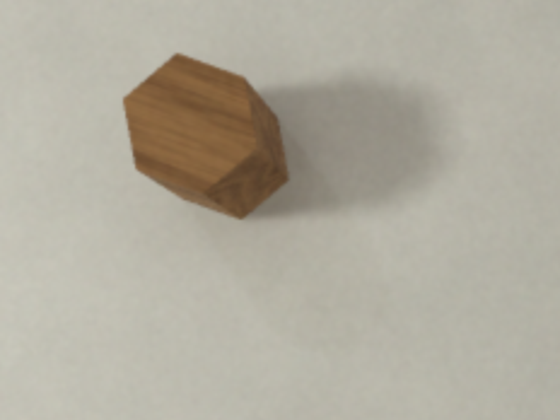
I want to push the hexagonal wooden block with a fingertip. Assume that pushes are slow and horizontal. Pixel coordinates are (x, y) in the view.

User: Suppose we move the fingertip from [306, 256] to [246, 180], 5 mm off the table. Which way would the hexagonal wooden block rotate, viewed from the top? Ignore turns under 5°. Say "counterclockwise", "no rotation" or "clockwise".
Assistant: no rotation

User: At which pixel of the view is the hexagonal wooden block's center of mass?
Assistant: [211, 141]

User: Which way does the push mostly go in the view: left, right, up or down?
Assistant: up
